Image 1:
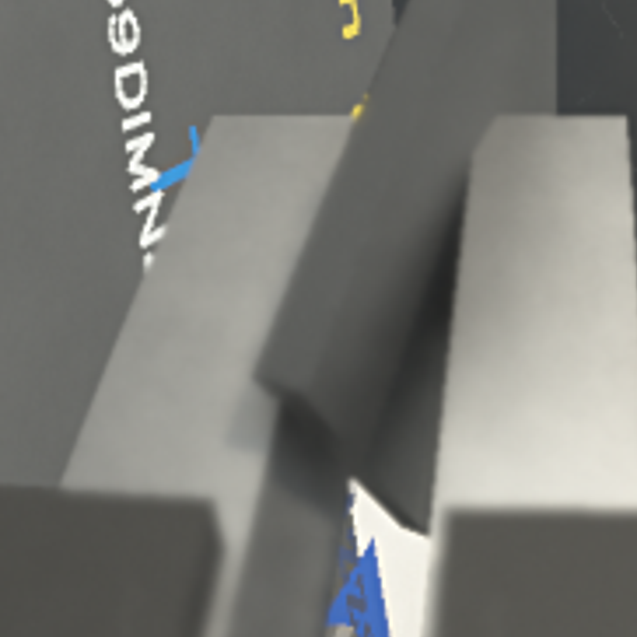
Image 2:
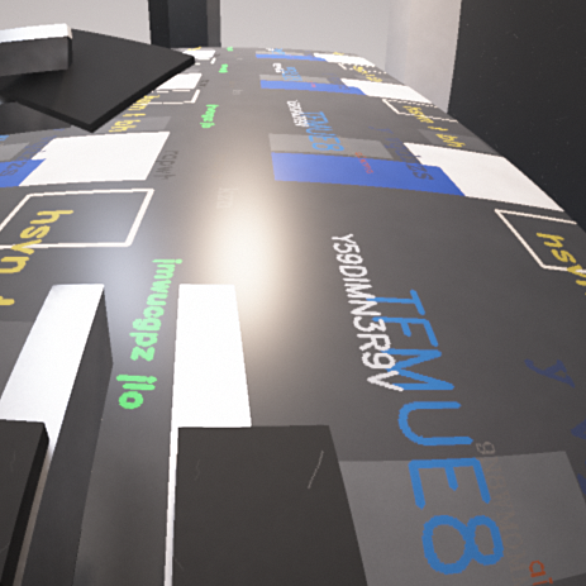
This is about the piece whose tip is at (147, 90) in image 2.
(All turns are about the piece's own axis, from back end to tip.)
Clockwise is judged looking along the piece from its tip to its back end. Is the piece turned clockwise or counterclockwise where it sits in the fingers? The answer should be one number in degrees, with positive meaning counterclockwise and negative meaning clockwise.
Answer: 18
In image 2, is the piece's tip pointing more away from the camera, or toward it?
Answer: Toward
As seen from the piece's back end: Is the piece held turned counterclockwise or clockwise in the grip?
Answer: Clockwise
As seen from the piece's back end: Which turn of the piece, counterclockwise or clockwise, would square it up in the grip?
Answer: Counterclockwise
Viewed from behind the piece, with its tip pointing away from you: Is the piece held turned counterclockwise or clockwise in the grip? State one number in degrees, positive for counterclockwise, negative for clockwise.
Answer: -18
